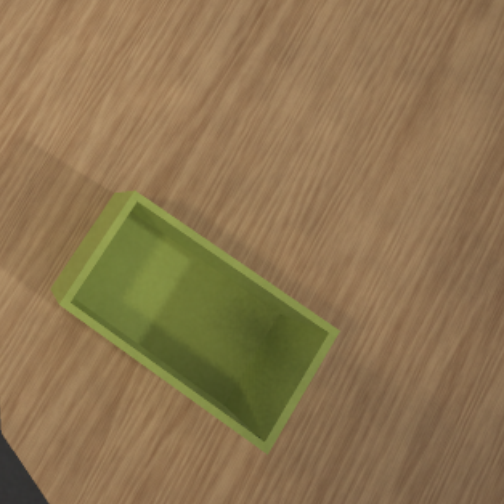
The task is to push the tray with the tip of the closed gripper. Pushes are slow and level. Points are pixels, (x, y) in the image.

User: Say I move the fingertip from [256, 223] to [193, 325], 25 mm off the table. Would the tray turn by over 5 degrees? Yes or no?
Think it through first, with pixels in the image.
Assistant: In the image, it goes mostly down.
The center of mass is at [178, 305]. Projected to the push's height, it's at [183, 309].
The push's line passes right of the center of mass.
Pushing down, right of the center of mass, turns it clockwise.
Answer: Yes
